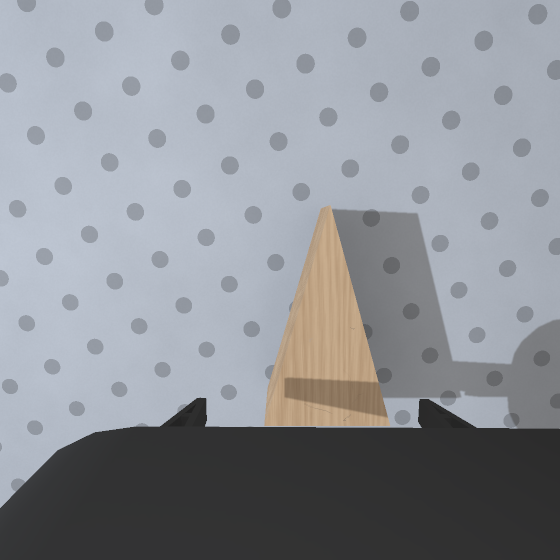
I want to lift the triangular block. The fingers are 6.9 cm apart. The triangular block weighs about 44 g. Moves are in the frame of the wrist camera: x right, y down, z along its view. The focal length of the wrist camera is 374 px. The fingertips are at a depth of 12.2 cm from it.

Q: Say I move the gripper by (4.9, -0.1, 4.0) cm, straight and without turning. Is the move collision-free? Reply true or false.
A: false

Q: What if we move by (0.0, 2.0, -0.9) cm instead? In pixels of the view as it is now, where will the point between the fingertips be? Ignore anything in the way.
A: (315, 487)
